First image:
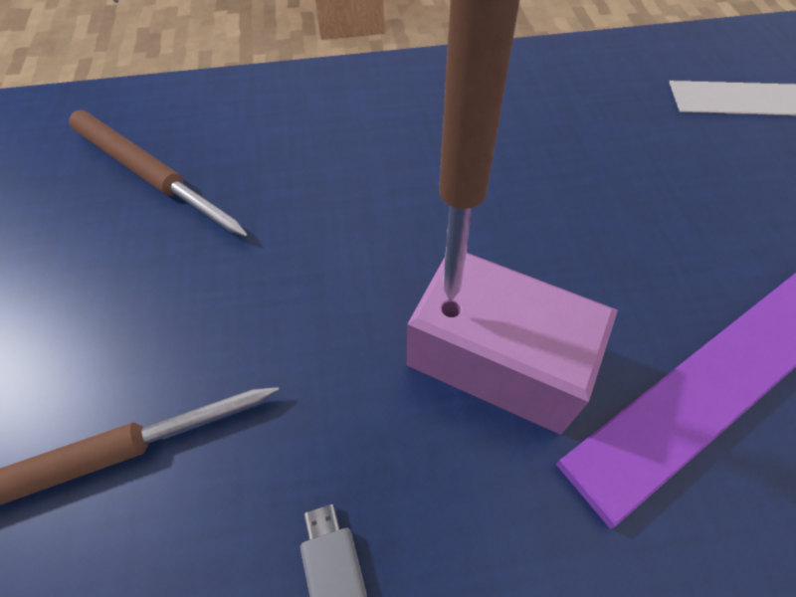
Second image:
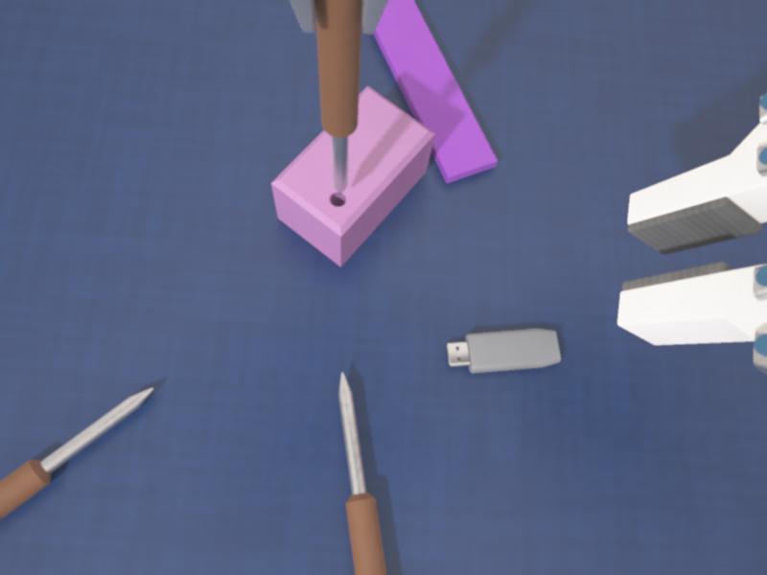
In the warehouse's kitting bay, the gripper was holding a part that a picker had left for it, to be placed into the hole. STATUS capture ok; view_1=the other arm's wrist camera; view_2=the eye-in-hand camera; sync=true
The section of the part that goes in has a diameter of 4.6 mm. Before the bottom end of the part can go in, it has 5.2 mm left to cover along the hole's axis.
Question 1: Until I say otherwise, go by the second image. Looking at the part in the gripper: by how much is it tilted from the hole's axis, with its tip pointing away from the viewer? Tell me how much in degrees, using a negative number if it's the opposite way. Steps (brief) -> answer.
If it were straight, the part would be seen about 28° from end-on
It's seen about 26° from end-on
Its back end leans 28 - 26 = 2° toward the viewer, so its tip points away from the viewer
Final answer: 2

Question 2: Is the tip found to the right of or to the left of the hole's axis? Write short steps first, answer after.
Tip at [340, 193], hole at [338, 198]
Gap along the axis ≈ 5.2 mm
Pushed straight in, it lands at [340, 201]
Its miss has a component of 2.2 px to the right
Scale that way ≈ 3.18 px/mm
Offset = 2.2 / 3.18 = 0.7 mm
Final answer: Right

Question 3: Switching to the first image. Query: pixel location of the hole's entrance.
[451, 308]

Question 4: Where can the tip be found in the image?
[450, 301]

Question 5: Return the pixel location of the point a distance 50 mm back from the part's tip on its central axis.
[467, 150]

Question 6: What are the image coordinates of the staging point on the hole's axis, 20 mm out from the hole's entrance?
[458, 264]

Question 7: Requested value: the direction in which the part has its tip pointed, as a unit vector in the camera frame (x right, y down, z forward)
[0.03, 0.53, 0.85]

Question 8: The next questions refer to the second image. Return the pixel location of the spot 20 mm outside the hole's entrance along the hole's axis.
[338, 166]

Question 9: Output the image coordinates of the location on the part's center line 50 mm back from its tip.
[339, 98]

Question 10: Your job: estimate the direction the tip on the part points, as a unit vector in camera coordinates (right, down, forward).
[-0.05, 0.31, 0.95]

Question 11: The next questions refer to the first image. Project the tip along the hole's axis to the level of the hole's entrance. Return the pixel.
[448, 311]
